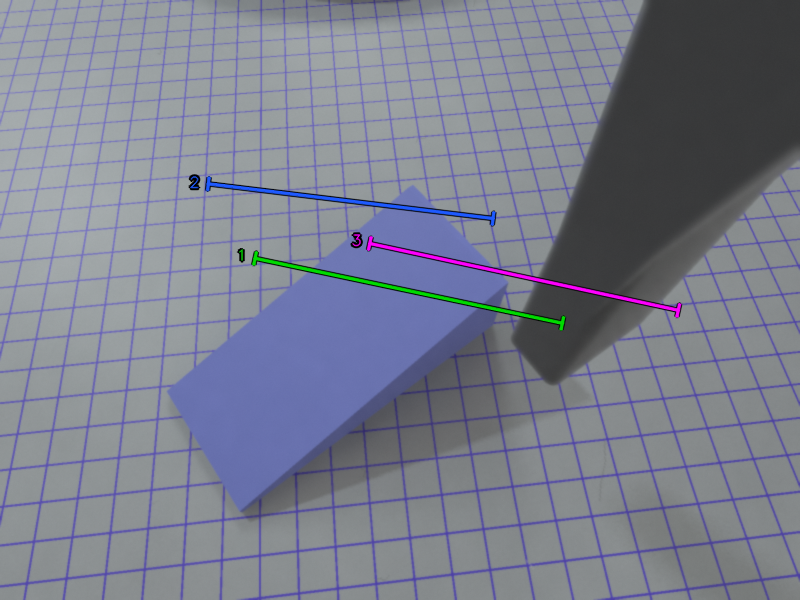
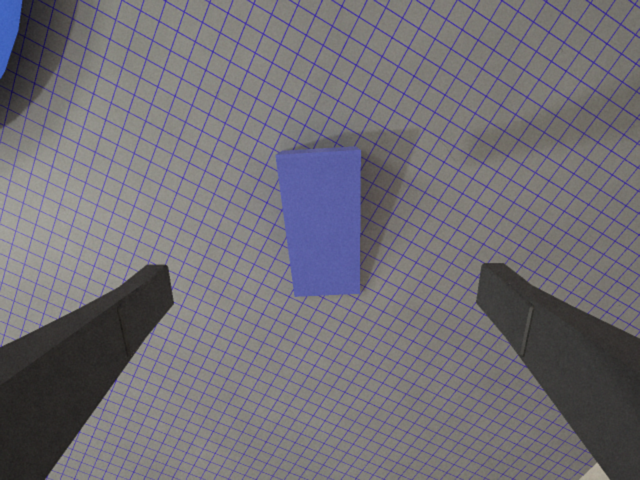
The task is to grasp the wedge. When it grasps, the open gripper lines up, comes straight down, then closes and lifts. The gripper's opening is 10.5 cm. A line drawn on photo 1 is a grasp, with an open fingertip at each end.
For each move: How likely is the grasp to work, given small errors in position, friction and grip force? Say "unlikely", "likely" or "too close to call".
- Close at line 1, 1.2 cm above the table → likely
